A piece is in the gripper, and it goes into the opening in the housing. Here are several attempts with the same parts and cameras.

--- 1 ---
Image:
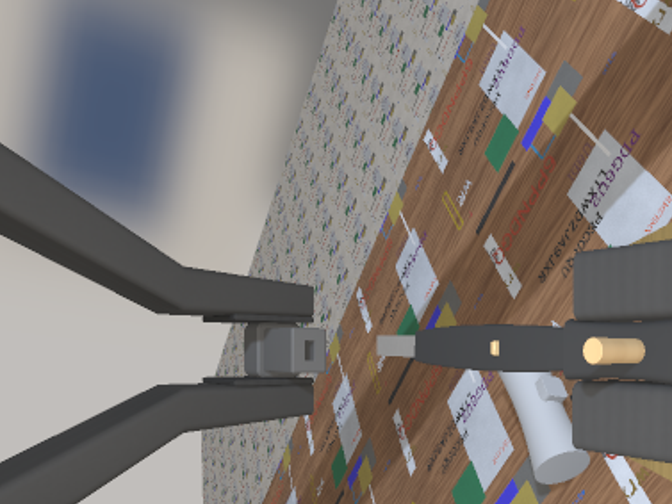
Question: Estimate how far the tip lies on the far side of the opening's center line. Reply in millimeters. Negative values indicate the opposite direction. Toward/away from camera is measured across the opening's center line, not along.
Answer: +1.0
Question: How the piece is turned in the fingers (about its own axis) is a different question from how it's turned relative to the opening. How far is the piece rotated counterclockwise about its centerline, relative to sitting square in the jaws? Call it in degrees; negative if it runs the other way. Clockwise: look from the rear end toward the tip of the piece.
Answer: 0

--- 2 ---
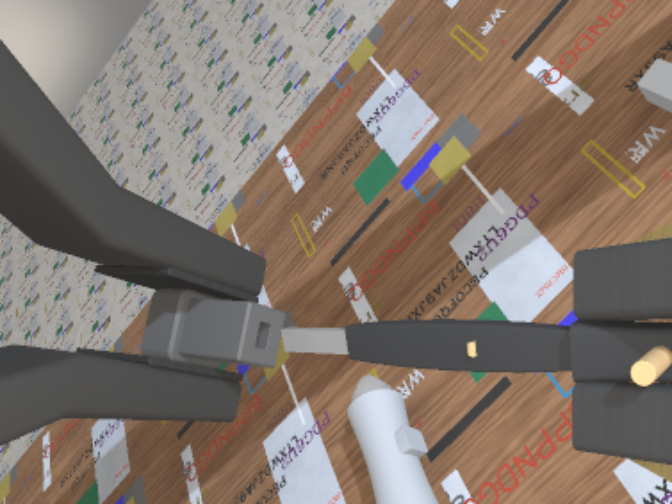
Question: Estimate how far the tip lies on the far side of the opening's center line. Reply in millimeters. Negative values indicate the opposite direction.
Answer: +1.4
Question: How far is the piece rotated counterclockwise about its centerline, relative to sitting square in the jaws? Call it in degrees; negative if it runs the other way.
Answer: +14

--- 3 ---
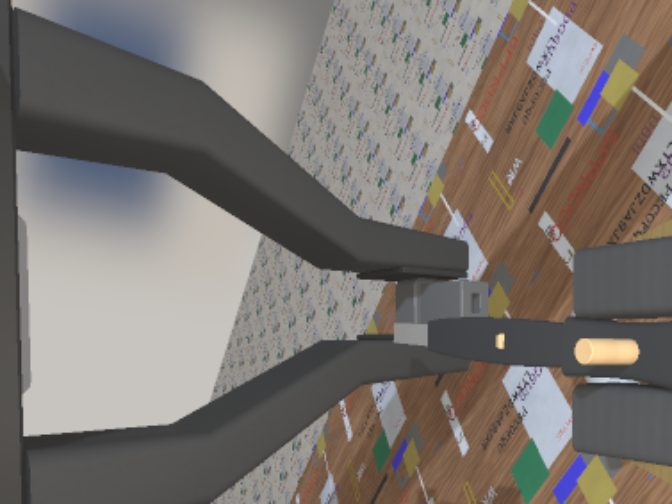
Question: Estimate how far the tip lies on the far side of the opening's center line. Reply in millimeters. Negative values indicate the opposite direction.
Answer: -22.1

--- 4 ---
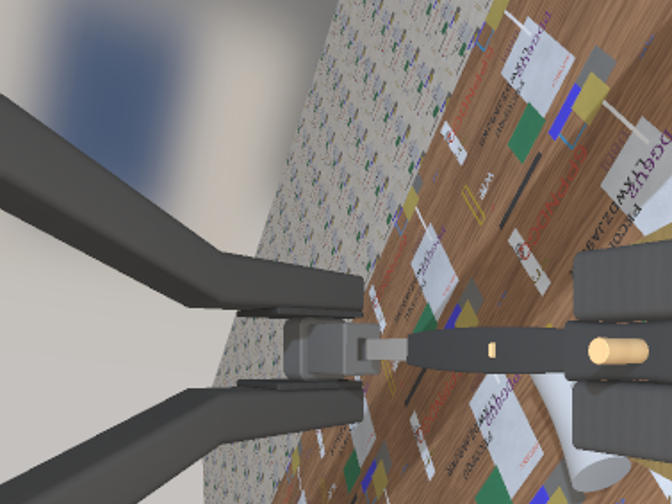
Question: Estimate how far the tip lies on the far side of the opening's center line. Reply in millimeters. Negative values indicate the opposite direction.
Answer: 0.0
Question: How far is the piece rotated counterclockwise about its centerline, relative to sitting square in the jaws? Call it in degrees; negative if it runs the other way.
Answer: 0

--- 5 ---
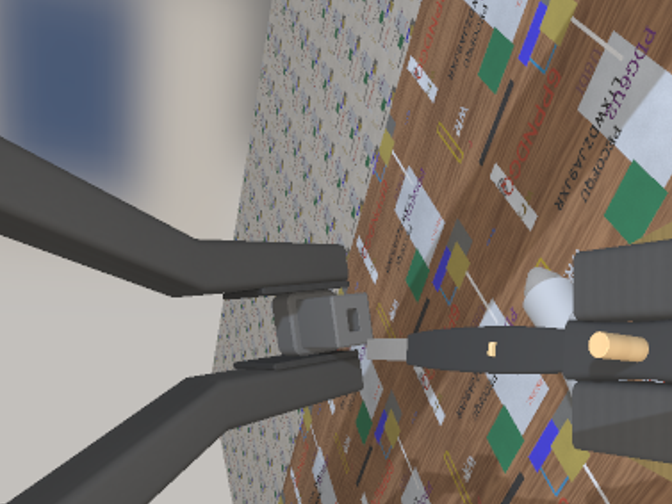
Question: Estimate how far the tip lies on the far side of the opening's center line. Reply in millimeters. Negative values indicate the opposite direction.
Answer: +1.1
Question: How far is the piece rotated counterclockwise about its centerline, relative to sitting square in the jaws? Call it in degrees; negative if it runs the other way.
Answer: -4

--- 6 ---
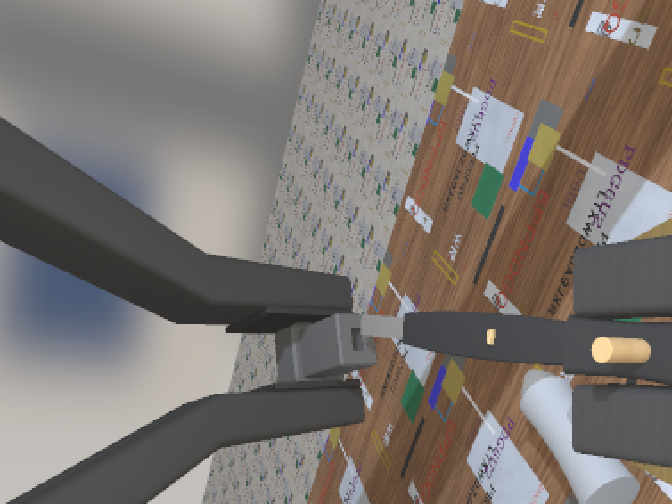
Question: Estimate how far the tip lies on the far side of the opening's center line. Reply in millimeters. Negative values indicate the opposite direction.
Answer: +0.8
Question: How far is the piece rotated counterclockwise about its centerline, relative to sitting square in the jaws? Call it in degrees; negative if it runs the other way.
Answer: -1

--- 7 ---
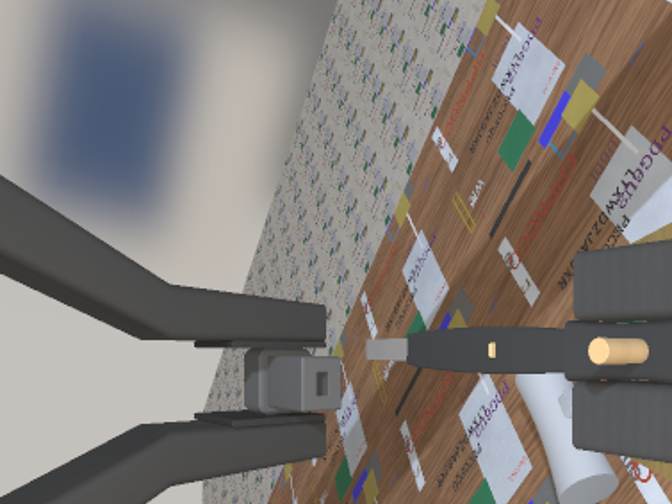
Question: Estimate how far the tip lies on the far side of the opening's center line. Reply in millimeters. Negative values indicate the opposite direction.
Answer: +7.9
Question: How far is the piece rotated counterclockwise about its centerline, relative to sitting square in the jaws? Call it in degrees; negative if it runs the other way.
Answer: 0

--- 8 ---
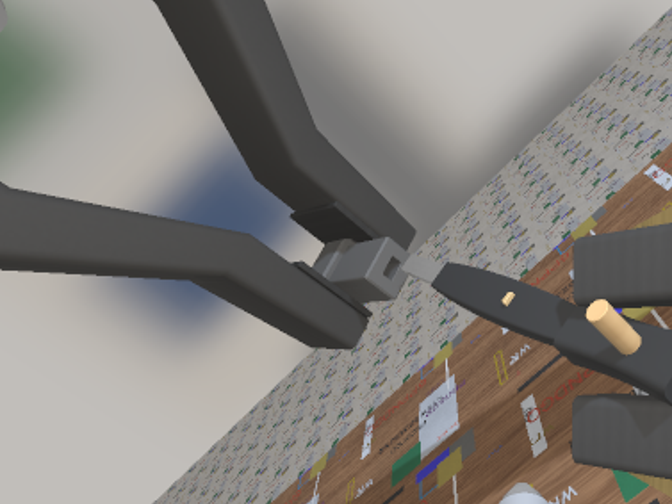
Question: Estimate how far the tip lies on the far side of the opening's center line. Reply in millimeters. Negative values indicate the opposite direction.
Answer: +1.9
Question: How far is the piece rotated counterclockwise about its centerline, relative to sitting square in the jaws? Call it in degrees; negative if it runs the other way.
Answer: -32
